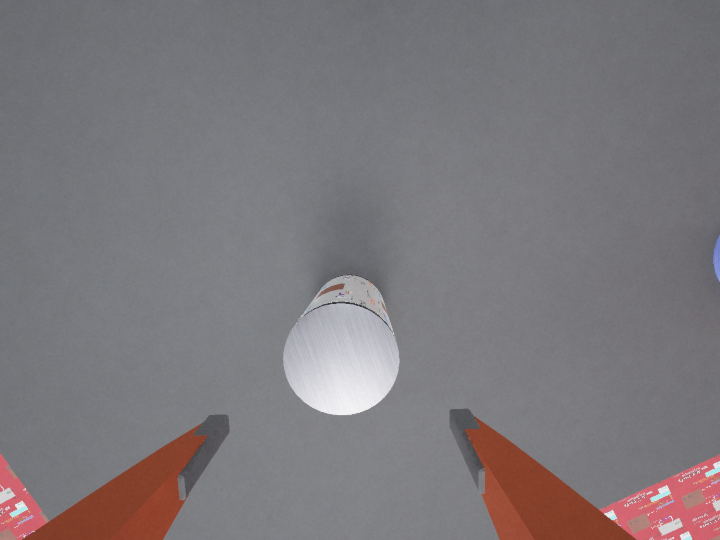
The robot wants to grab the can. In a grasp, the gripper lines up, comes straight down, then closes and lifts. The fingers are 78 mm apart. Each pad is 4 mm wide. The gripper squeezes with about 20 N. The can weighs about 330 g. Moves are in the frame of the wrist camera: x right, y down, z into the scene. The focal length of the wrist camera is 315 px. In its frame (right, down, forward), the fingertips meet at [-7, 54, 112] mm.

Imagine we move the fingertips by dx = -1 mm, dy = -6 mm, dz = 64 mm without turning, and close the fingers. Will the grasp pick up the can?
No

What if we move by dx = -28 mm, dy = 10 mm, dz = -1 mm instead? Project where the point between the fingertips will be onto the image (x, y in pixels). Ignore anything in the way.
[259, 450]

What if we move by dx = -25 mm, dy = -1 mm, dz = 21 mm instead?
[282, 395]
